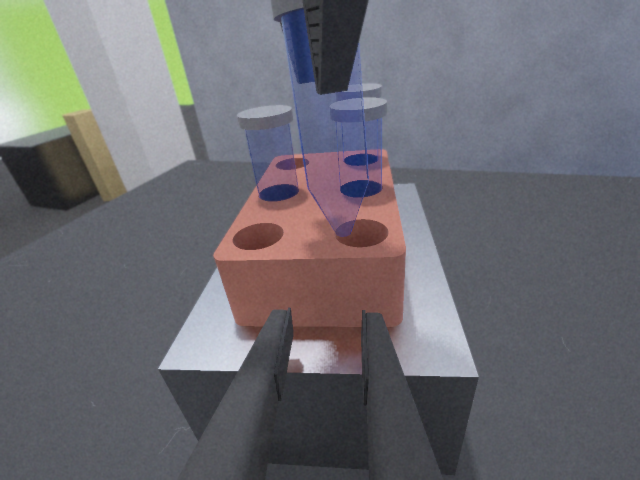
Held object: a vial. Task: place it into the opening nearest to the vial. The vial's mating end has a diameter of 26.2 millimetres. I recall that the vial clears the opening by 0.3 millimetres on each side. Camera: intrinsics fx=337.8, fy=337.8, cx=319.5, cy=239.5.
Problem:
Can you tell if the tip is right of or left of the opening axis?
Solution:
left

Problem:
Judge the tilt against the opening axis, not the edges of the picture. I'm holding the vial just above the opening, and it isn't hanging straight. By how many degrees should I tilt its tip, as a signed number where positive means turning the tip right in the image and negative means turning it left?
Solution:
-2°

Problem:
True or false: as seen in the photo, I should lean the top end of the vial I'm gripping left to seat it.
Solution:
False

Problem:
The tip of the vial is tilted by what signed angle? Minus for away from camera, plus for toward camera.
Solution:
+6°

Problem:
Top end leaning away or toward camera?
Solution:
away

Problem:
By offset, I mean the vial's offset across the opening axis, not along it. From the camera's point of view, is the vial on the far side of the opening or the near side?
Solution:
The near side

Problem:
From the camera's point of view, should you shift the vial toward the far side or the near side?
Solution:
The far side

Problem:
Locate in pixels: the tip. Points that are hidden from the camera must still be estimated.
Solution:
(343, 233)

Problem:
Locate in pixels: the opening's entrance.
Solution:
(361, 232)

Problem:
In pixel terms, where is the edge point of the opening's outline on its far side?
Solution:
(360, 219)

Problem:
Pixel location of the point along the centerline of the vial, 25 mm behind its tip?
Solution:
(337, 180)

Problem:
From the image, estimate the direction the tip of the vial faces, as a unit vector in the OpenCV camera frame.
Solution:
[0.13, 0.89, 0.44]

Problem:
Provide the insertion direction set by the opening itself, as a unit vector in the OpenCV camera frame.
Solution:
[0.10, 0.84, 0.53]

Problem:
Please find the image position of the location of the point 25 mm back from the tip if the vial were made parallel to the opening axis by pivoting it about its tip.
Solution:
(339, 182)

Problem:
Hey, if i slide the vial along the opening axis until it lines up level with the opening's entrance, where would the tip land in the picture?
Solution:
(344, 248)

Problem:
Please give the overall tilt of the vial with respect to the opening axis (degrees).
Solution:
7
